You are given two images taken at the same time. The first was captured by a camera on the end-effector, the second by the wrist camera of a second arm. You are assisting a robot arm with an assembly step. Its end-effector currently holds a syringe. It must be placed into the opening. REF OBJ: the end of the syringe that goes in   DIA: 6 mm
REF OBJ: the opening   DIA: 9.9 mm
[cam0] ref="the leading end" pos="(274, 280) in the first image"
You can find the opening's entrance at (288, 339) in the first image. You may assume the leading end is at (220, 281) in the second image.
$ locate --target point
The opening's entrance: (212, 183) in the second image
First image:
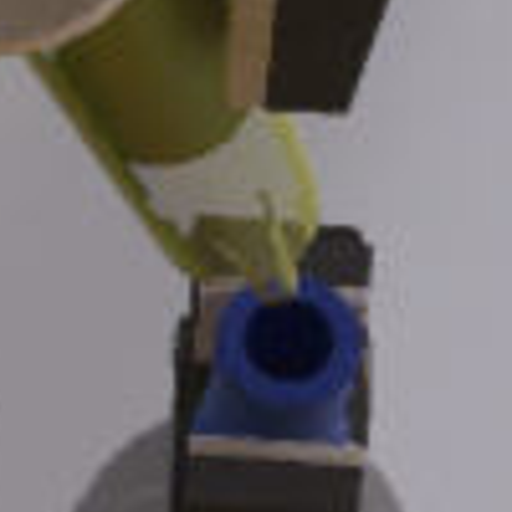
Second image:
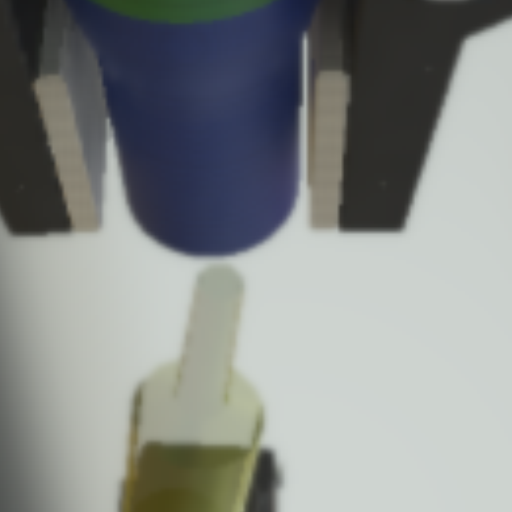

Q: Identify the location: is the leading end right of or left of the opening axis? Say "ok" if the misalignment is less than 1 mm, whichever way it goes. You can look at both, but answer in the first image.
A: Left
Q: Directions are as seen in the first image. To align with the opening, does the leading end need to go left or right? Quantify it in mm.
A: Right, 2.5 mm
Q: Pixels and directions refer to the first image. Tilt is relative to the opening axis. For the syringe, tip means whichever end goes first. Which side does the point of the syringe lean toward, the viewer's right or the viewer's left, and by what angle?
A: The viewer's right, 11°
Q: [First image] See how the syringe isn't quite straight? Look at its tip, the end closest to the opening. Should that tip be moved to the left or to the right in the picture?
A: Left
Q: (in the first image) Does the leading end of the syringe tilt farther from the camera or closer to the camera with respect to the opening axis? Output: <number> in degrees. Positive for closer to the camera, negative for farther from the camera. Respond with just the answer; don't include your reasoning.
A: -9
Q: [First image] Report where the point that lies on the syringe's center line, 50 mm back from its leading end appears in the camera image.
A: (175, 95)
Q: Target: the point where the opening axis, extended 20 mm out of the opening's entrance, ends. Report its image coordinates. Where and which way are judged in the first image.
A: (303, 263)
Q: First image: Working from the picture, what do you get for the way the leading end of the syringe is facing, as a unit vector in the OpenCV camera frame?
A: [0.18, 0.15, 0.97]
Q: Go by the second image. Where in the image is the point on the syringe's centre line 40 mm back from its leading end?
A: (186, 482)
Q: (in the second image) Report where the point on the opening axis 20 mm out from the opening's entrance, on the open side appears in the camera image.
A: (220, 282)
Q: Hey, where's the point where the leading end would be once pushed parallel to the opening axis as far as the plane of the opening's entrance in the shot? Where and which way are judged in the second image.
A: (214, 207)
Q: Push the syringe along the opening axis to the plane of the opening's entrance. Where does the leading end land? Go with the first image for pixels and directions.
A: (265, 335)
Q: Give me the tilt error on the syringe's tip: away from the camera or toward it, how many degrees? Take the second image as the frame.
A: Away from the camera, 11°
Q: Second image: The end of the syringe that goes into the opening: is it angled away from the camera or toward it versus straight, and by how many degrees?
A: Away from the camera, 11°
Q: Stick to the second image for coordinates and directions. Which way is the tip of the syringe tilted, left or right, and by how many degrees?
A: Right, 9 degrees
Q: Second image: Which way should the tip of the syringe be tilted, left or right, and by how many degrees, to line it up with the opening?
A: Left, 9 degrees
